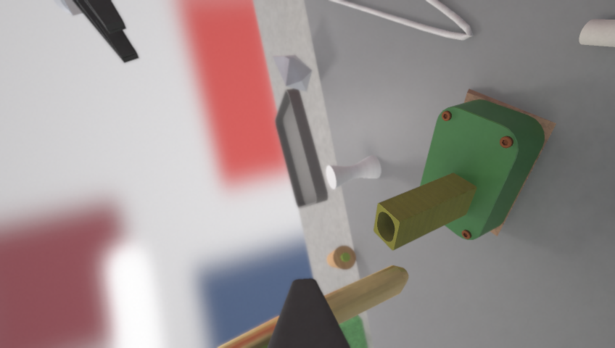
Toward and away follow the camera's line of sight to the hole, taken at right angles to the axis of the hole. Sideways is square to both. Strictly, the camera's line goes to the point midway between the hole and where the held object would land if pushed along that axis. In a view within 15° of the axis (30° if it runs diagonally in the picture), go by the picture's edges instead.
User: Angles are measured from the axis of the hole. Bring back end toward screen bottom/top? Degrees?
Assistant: Toward screen bottom, 3°

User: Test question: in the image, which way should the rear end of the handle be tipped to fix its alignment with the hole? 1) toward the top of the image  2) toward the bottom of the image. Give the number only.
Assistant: 2

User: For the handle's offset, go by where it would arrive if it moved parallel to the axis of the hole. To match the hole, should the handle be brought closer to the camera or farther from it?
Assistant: Farther

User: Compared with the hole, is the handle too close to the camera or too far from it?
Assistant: Too close

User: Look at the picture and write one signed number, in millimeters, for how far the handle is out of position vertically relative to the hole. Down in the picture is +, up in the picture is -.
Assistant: +19.6 mm

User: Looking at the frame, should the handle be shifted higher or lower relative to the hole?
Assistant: Higher

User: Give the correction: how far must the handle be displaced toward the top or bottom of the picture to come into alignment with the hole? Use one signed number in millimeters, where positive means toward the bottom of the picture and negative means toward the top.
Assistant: -19.6 mm

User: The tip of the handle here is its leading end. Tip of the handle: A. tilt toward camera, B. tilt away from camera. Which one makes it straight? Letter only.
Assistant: A
